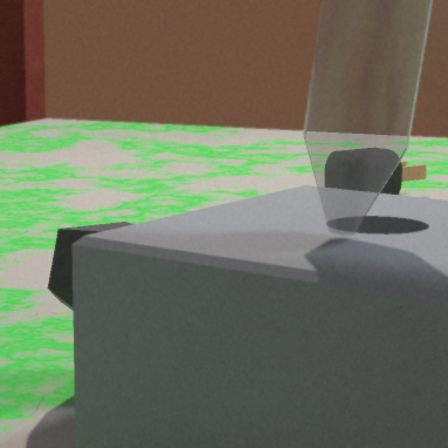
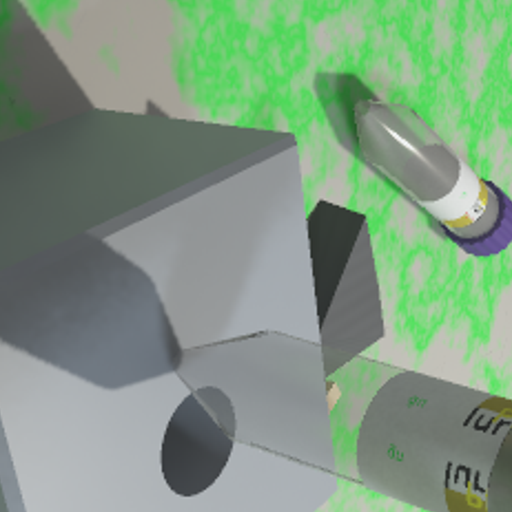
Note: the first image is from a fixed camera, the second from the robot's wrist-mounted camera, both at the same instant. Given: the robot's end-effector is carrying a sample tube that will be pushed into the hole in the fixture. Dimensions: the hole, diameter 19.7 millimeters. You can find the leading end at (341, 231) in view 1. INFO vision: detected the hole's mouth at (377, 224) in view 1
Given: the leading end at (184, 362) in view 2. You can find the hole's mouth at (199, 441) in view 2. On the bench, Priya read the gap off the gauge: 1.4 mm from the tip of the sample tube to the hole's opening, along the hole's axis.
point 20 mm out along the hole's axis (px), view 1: (380, 121)
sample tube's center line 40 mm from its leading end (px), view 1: (375, 11)
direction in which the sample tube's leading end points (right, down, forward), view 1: [-0.10, 0.95, 0.30]
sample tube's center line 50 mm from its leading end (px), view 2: (425, 441)
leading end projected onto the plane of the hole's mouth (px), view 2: (177, 361)
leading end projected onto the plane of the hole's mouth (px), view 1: (341, 239)

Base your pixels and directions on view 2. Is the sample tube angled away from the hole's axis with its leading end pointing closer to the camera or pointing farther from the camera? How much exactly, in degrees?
farther, 7°

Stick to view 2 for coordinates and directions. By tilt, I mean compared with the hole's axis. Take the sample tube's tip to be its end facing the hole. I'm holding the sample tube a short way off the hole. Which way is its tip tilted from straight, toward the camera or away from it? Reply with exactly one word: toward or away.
away

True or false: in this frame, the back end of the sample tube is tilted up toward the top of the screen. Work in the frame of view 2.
False

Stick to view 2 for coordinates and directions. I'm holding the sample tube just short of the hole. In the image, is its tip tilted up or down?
Up

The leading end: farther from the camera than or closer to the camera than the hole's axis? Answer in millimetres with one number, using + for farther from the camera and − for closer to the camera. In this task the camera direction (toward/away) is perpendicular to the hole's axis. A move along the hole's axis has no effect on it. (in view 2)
-11.7

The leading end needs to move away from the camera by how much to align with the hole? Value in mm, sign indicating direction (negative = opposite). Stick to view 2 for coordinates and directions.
11.7

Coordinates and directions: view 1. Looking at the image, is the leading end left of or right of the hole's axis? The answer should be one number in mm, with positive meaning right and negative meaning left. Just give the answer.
-6.7

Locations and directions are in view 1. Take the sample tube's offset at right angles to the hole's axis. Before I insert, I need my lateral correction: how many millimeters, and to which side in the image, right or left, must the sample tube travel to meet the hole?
6.7 mm, right
